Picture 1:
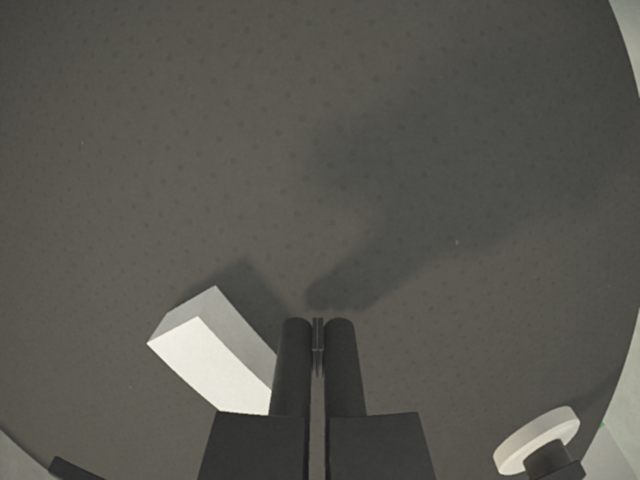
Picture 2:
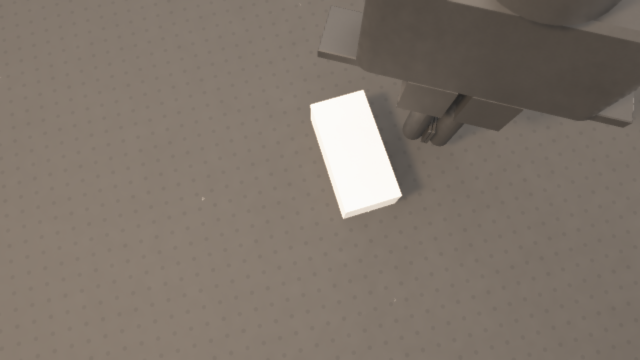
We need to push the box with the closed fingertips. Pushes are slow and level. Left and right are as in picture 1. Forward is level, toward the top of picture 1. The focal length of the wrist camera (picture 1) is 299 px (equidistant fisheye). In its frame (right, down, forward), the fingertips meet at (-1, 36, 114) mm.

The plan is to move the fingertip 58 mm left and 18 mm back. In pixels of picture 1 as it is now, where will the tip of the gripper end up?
(190, 354)

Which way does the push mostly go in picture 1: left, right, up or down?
left

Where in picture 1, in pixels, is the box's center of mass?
(230, 367)

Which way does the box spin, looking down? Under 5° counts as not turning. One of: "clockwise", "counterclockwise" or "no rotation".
counterclockwise

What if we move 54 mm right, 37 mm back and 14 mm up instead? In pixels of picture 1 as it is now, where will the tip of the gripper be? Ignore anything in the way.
(435, 403)
